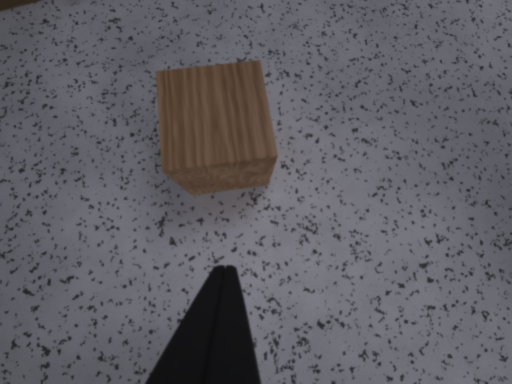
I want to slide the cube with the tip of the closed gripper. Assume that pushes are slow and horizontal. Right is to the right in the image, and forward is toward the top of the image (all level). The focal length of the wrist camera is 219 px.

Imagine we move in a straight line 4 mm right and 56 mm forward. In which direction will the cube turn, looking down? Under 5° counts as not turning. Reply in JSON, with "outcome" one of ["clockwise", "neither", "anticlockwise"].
{"outcome": "anticlockwise"}

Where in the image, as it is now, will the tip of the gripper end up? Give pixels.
[237, 144]

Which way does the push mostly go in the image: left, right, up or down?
up

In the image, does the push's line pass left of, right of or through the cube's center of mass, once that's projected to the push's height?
Right of it
